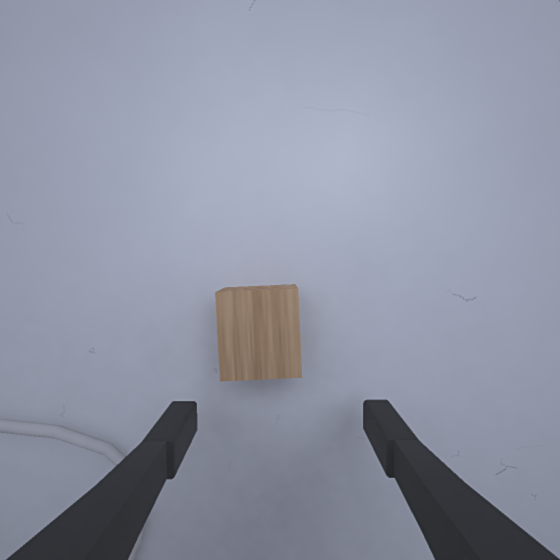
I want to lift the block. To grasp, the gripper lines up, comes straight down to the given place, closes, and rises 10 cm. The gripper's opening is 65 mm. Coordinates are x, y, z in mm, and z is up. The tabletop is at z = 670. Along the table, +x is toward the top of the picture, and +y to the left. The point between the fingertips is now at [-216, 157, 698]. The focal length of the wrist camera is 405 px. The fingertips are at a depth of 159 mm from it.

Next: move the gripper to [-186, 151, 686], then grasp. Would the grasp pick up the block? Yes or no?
Yes

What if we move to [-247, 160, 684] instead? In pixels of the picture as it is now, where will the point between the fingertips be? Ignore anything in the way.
[273, 475]

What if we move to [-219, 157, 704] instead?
[280, 430]

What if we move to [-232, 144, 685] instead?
[308, 440]

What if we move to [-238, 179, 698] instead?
[224, 470]
